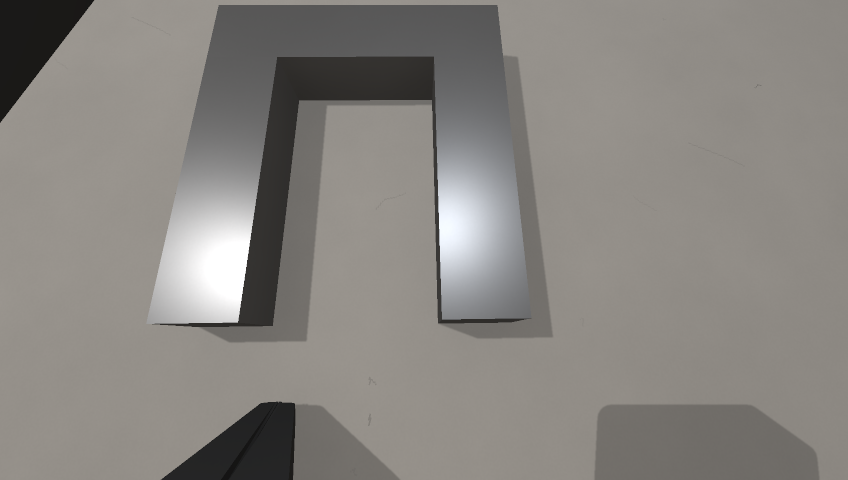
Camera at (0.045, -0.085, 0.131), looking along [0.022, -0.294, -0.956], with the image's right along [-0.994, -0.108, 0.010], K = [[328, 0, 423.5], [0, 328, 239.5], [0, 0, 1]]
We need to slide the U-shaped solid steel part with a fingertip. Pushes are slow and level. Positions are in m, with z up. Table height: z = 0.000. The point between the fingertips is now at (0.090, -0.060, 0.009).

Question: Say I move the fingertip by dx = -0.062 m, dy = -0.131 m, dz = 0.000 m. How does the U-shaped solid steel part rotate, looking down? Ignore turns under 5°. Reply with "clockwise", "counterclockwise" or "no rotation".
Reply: counterclockwise

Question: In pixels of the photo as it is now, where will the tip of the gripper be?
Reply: (484, 101)

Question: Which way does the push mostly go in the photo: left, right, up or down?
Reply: up

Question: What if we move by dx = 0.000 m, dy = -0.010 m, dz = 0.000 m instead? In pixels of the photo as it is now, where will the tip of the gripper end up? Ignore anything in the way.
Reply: (286, 375)

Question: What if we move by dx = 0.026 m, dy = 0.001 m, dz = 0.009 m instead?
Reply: (183, 406)

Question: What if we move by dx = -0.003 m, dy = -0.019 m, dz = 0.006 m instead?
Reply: (293, 348)

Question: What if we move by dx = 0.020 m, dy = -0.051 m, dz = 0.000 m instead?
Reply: (258, 252)

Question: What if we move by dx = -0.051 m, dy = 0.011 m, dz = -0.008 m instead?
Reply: (426, 455)
